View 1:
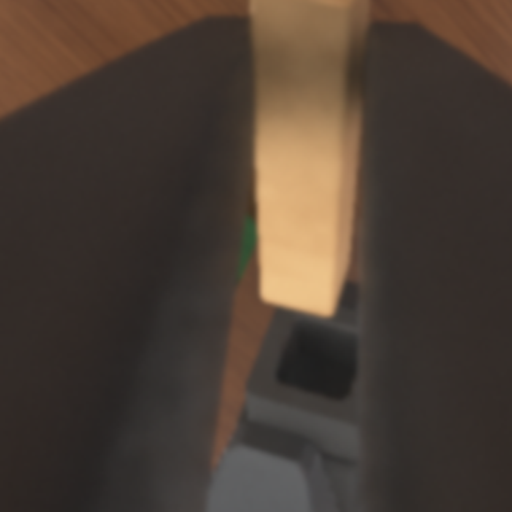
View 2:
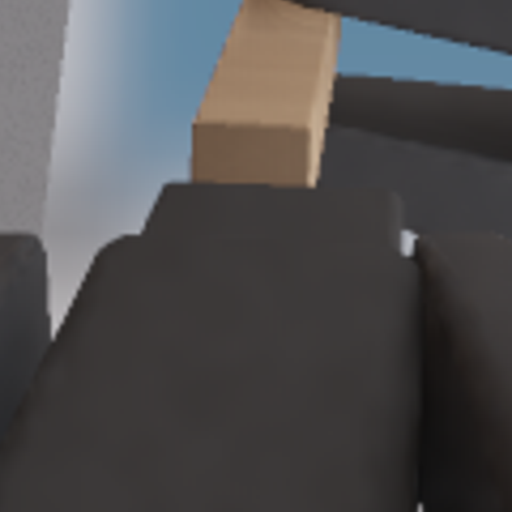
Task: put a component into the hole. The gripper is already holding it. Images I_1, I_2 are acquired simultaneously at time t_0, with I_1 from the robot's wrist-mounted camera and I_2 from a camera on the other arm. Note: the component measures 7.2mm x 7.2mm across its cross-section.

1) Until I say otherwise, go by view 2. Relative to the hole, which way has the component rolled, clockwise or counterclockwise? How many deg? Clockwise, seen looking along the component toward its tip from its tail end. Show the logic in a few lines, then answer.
Across its tip, its midline runs from (189, 175) to (309, 184)
Matched to the hole, that would run from (189, 178) to (309, 181)
So it's rolled about 2° counterclockwise
So: counterclockwise, 2 degrees
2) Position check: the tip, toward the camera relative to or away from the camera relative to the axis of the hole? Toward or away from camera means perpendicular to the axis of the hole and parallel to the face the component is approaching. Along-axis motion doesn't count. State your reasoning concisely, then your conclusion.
View 2: tip at (249, 180), hole at (280, 297)
View 1: tip at (305, 279), hole at (321, 356)
Let g be the gap along the axis, d the offset away from view 2's camera, and s the offset to the right in view 2
s ≈ -3.6 mm
In view 2 it looks 6.4 mm out along the axis: 0.43 g - 0.9 d - 0.04 s = 6.4
In view 1 it looks -1.8 mm across the axis (right is positive): 1.0 d - 0.02 s = -1.8
Solving: g = 10.6 mm, d = -1.9 mm
So: toward
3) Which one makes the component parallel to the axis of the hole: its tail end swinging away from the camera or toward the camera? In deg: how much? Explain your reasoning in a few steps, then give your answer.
Tip at (249, 180)
30 mm back along its center line: (288, 41)
If it were straight, that would be at (296, 41)
The difference has a component of 2.6 px away from the camera
At about 12.47 px/mm, that's 2.6 / 12.47 = 0.2 mm
Its tail end leans asin(0.2 / 30) = 0° that way
So: 0 degrees
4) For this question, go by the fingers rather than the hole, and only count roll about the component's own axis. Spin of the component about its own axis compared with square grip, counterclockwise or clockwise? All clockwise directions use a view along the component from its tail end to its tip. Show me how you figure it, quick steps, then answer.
Across its tip, its midline runs from (189, 175) to (309, 184)
Square in the fingers, that would run from (191, 163) to (307, 196)
So it's rolled about 13° clockwise
So: clockwise
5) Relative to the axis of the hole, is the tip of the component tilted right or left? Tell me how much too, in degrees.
right, 1 degree
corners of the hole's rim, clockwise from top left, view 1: (297, 314), (369, 334), (347, 401), (272, 378)
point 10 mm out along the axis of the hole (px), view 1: (323, 313)
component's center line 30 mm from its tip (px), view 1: (310, 82)
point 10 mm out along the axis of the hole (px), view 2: (297, 227)
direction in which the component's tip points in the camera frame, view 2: [-0.08, 0.32, -0.95]
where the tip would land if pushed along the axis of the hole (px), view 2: (226, 249)
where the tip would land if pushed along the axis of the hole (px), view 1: (305, 326)
